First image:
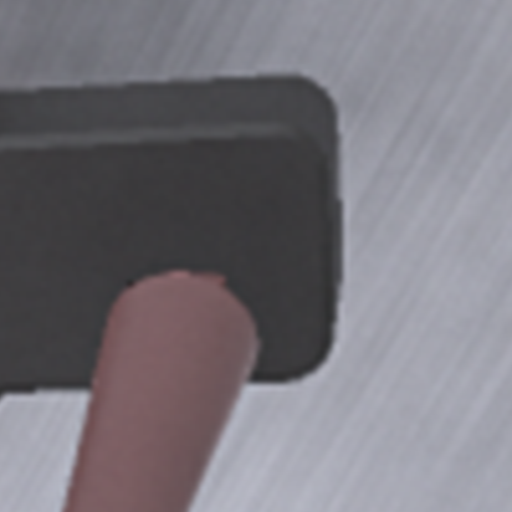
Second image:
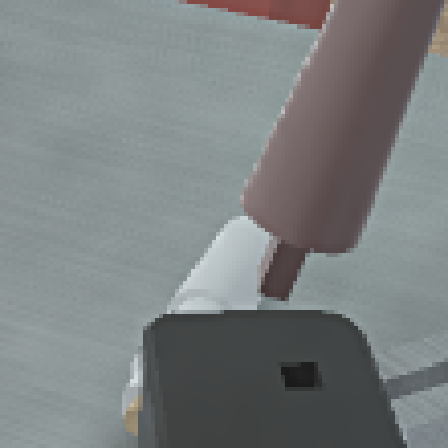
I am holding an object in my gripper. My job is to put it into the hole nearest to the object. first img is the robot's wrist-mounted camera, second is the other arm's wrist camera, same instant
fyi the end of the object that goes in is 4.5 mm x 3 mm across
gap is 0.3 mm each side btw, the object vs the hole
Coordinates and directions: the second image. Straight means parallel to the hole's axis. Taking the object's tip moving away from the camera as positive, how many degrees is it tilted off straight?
3.5°
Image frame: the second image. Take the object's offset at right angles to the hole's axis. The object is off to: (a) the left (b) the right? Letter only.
a
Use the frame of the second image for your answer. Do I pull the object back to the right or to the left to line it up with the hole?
right
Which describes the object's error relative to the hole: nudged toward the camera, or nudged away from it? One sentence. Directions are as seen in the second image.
It's nudged away from the camera.
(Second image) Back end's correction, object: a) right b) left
b
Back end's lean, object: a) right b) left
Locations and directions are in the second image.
a
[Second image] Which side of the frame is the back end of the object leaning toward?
Right
